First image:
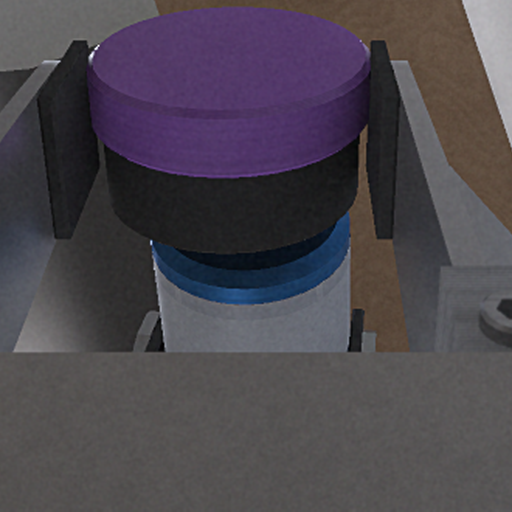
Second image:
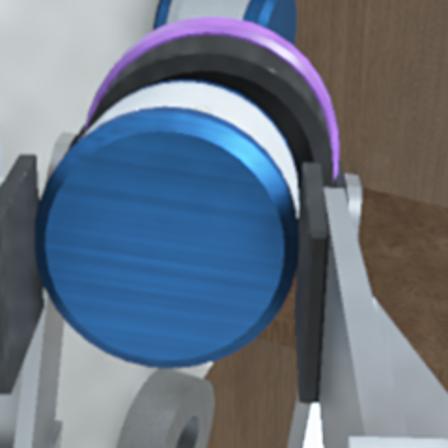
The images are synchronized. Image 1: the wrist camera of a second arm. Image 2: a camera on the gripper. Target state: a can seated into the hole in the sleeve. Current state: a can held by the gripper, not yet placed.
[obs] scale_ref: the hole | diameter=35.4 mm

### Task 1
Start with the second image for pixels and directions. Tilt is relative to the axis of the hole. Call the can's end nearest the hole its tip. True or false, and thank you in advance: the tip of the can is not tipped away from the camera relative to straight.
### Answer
False

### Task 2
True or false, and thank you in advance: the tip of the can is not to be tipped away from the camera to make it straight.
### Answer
True

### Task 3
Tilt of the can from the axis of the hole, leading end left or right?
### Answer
right

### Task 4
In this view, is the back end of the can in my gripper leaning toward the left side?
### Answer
Yes

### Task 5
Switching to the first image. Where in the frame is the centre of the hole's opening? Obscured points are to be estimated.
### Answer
[234, 183]

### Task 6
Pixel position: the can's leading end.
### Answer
[250, 212]

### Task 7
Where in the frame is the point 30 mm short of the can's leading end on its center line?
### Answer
[257, 341]

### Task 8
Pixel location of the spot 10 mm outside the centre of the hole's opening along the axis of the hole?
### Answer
[236, 234]

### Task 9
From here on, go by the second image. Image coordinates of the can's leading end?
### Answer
[188, 186]

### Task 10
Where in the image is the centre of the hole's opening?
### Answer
[206, 177]

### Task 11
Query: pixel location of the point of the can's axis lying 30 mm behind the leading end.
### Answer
[168, 238]

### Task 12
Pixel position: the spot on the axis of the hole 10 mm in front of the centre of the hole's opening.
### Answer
[202, 197]

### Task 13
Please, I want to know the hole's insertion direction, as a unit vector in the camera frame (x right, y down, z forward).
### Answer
[0.01, -0.33, 0.94]

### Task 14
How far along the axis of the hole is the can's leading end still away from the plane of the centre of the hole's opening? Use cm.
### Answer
0.55 cm

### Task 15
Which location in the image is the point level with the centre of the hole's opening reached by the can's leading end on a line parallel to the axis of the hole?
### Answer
[190, 176]

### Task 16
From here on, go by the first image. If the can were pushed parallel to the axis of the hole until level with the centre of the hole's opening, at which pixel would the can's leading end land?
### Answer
[249, 184]

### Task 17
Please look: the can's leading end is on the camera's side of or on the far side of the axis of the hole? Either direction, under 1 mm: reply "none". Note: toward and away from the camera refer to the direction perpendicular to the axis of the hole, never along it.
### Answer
none

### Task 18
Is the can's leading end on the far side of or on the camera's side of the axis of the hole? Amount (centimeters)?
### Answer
camera's side, 0.03 cm
